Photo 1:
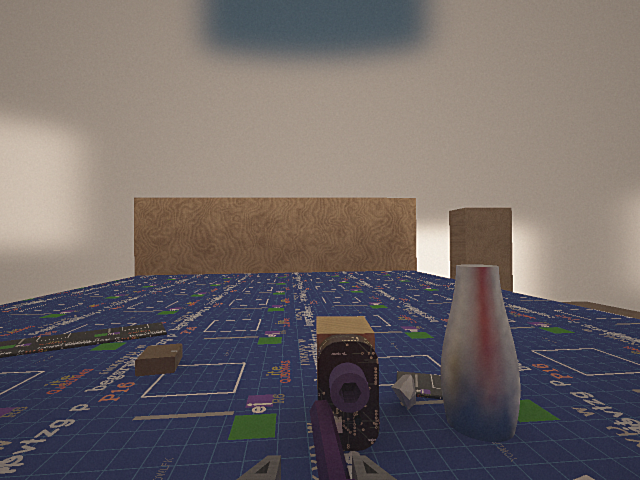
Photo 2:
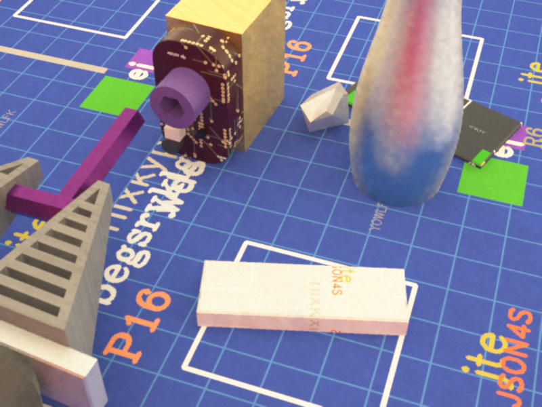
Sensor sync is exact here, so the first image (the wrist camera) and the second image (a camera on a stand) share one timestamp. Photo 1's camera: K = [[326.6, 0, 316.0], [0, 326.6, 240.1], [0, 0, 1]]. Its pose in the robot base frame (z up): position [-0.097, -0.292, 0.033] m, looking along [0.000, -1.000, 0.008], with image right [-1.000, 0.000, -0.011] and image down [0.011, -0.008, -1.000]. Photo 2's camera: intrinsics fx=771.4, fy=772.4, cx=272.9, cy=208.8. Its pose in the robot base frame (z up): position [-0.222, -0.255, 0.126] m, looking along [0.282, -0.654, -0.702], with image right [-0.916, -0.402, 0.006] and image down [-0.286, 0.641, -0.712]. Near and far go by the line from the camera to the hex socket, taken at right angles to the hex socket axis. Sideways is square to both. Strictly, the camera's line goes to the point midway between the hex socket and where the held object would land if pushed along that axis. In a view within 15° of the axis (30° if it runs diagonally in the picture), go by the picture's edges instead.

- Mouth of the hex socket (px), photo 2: (171, 108)
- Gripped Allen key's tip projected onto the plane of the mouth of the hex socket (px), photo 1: (320, 403)
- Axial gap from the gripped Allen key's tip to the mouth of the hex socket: 4.6 mm
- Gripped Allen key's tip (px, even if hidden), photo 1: (320, 409)
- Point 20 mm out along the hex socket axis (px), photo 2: (140, 143)
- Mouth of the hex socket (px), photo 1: (349, 392)
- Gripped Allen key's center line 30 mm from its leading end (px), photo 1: (330, 458)
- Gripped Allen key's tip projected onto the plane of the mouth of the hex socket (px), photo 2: (140, 109)
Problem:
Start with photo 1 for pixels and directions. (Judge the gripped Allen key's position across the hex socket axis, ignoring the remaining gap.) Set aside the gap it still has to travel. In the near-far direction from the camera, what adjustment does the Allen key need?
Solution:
Move it nearer the camera.
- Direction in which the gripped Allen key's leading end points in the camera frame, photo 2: [0.32, -0.67, 0.67]
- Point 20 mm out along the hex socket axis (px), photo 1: (355, 418)
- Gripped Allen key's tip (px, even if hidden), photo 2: (133, 117)
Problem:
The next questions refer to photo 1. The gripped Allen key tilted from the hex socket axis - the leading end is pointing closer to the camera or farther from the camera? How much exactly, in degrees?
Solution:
Closer, 1°
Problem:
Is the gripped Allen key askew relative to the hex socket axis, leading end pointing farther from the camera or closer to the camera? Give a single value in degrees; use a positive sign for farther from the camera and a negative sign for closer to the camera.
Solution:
-1
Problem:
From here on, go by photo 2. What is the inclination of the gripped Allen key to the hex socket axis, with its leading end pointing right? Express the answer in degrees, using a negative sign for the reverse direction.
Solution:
-4
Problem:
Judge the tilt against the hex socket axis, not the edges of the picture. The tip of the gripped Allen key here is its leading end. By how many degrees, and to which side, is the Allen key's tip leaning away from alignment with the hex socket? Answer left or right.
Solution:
4 degrees, left
